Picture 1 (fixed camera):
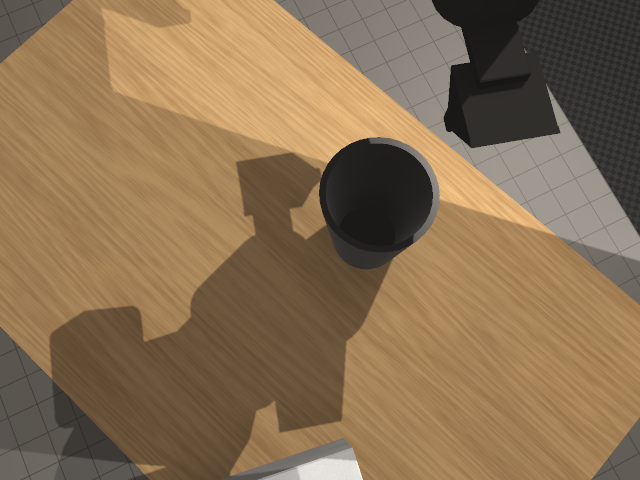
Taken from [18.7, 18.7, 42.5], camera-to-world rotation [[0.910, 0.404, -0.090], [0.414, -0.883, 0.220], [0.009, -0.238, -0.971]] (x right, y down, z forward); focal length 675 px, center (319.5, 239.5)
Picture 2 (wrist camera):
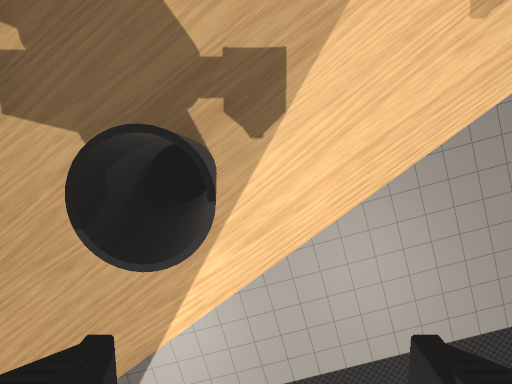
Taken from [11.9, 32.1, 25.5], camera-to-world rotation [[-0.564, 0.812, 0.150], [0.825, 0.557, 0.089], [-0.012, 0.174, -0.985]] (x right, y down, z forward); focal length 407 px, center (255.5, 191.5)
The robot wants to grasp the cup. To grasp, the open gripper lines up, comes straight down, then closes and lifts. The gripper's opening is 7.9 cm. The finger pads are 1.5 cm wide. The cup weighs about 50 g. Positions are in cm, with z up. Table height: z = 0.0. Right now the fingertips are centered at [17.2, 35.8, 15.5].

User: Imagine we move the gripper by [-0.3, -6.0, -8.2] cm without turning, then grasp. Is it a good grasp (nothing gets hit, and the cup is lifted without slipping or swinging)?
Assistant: Yes.

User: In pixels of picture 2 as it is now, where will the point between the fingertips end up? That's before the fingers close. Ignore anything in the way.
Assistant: [156, 183]
